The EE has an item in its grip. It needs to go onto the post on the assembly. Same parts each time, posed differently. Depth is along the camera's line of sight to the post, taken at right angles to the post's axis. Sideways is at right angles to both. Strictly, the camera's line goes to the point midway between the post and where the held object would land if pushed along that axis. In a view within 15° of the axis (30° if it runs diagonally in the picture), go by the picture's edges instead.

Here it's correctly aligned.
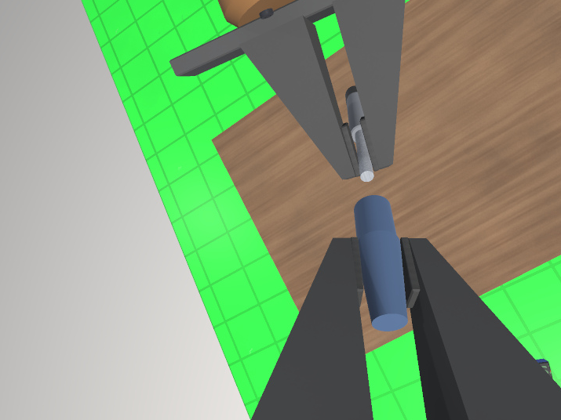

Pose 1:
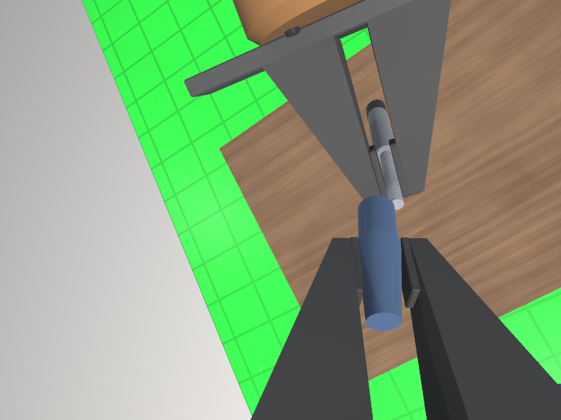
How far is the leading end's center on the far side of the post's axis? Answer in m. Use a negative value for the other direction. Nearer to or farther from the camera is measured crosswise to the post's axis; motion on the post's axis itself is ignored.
-0.003
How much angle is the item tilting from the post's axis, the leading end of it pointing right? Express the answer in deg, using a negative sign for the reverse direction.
3
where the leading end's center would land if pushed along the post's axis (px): [375, 203]

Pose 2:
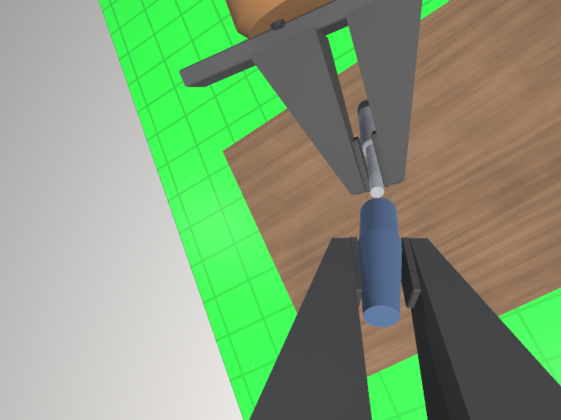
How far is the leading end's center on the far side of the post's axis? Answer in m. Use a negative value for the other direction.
0.001
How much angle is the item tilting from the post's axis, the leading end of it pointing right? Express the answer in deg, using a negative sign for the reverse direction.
3
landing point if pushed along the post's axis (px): [376, 195]

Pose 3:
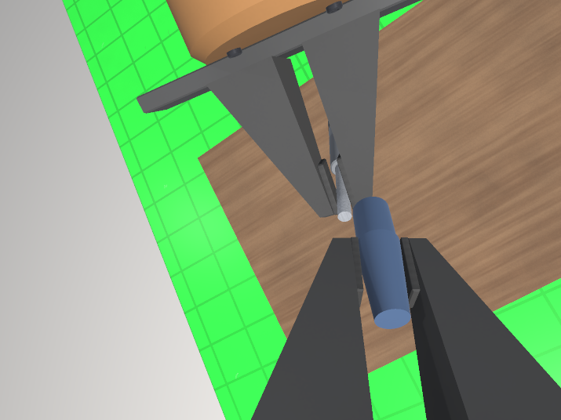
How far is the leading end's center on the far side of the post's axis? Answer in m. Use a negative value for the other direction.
-0.004
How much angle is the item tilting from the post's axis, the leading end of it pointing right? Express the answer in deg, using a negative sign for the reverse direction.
-2
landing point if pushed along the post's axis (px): [369, 206]

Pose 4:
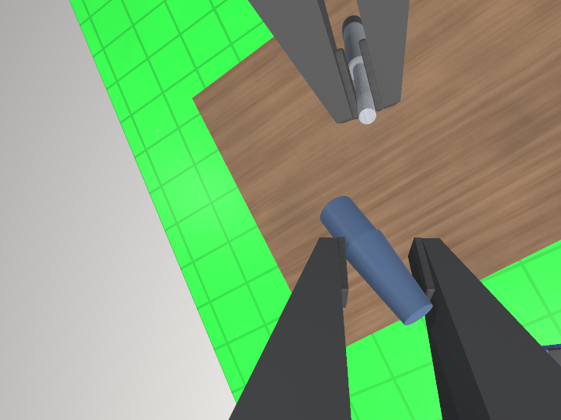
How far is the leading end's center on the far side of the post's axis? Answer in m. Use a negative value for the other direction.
0.027
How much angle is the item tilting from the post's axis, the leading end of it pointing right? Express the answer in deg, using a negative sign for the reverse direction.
-28
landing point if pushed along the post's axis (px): [334, 185]

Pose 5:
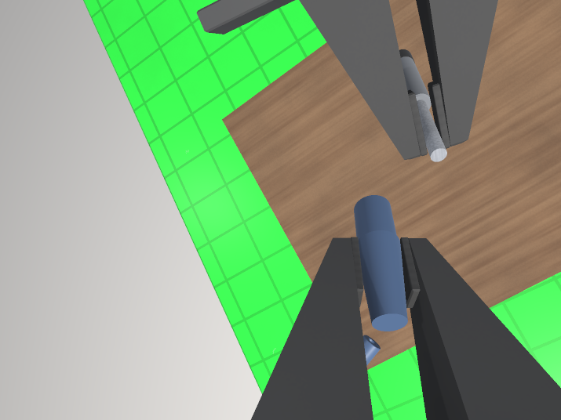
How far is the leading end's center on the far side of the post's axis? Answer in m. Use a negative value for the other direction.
0.010
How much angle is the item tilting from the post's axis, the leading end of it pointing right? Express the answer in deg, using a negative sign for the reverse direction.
0
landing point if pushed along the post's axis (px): [370, 198]

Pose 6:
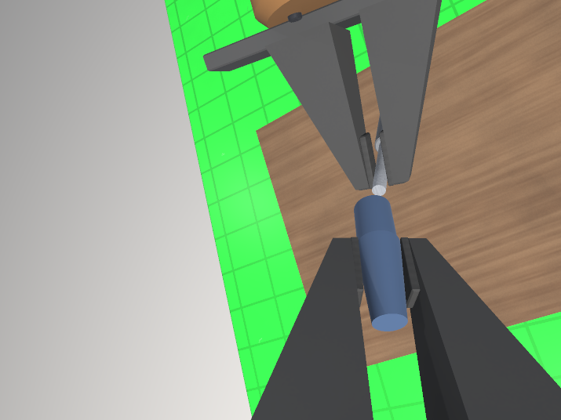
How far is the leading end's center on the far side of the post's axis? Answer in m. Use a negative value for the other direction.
-0.001
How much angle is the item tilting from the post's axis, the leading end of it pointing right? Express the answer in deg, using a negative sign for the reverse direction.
-12
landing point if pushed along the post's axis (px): [375, 187]

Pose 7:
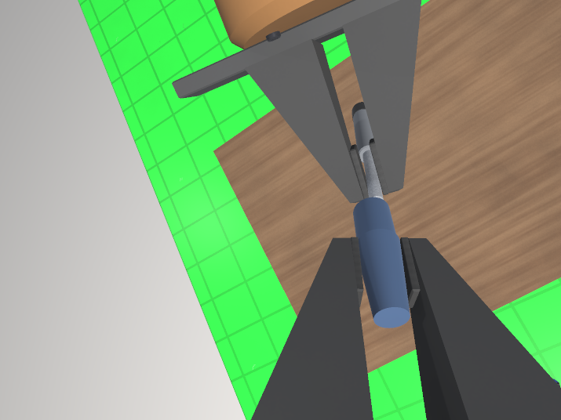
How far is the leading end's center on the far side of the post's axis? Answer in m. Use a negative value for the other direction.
-0.003
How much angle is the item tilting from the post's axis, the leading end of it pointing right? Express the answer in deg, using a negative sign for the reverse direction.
-2
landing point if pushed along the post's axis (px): [369, 197]
